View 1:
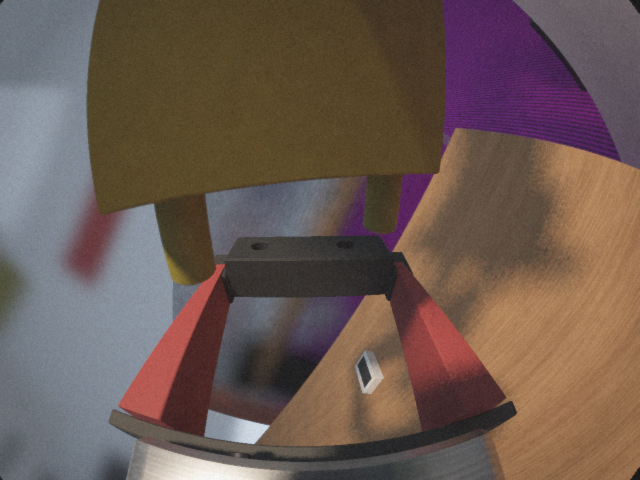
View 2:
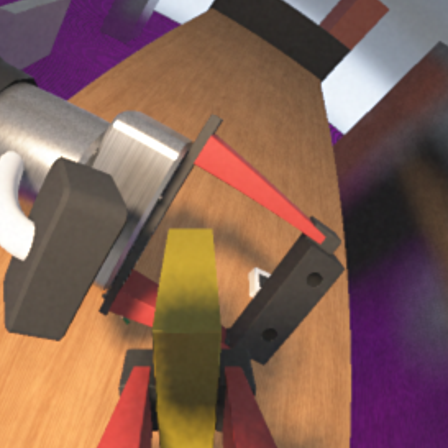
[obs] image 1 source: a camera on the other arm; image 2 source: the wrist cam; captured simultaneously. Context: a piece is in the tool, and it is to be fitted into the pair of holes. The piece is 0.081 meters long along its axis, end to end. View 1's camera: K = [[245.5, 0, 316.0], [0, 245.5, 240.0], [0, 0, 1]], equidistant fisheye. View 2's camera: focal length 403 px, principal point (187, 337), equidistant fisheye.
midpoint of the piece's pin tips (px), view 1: (302, 247)
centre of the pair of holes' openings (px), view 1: (302, 245)
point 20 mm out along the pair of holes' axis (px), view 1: (302, 204)
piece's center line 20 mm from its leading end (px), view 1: (303, 140)
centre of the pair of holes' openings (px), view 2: (291, 308)
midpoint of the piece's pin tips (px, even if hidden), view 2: (190, 282)
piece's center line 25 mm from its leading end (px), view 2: (189, 313)
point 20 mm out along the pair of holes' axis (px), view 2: (299, 328)
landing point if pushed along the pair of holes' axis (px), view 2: (190, 255)
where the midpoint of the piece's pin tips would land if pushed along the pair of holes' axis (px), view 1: (306, 350)
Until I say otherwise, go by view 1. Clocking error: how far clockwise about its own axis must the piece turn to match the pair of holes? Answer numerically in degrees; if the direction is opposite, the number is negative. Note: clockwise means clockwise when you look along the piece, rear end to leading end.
30
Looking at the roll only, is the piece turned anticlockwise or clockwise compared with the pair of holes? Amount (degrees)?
anticlockwise, 30°
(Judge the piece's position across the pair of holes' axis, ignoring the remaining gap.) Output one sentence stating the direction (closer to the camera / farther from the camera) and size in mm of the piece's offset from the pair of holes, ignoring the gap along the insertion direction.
The piece is 63.7 mm closer to the camera.
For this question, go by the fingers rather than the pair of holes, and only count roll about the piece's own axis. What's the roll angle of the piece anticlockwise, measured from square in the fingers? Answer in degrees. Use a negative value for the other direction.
0
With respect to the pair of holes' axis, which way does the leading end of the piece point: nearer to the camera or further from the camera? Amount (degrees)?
0°
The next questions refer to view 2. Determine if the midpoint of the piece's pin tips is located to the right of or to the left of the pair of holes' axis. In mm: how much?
left, 45.3 mm
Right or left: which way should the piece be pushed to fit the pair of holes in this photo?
It should be pushed to the right.
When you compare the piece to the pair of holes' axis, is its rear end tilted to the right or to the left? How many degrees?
left, 1°
